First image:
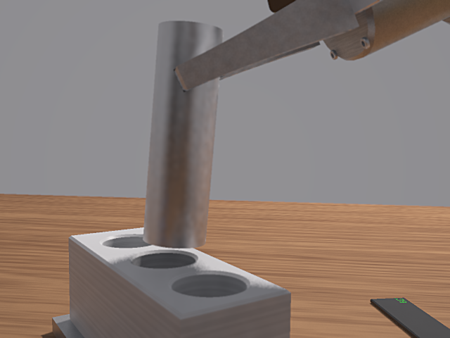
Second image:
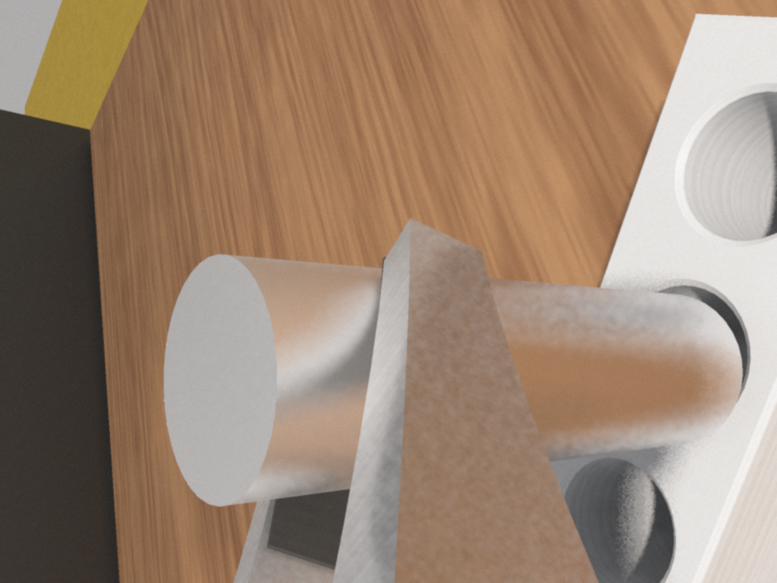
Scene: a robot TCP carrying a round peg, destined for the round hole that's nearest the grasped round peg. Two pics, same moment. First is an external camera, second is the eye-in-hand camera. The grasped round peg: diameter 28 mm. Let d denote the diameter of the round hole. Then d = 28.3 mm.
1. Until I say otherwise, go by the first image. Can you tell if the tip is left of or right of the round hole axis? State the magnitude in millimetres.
right, 4.7 mm

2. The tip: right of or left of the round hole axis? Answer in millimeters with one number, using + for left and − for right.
-4.7
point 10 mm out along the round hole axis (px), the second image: [644, 352]
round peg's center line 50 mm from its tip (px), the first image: [183, 128]

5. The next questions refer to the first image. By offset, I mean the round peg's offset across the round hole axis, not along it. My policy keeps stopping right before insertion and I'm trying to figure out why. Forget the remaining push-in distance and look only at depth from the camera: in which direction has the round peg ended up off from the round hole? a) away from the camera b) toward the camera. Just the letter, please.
a

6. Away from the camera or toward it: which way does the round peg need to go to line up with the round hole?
toward
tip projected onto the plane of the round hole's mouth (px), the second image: [693, 370]
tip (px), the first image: [174, 240]
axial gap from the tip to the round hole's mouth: 7.8 mm
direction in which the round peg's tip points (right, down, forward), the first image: [-0.09, 0.99, 0.08]

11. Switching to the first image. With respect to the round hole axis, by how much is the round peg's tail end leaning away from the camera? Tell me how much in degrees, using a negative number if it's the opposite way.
-1
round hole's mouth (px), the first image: [163, 258]
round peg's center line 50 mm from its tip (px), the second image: [481, 372]
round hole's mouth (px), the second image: [675, 355]
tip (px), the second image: [669, 368]
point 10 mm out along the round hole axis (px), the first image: [163, 236]
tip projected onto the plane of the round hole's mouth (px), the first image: [174, 257]

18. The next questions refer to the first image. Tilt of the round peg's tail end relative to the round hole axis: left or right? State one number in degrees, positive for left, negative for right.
-4

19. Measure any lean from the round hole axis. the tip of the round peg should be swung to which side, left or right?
right

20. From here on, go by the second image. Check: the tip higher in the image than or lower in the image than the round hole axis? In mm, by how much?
lower, 2.6 mm

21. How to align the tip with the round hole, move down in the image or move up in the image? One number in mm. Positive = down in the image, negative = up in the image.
-2.6
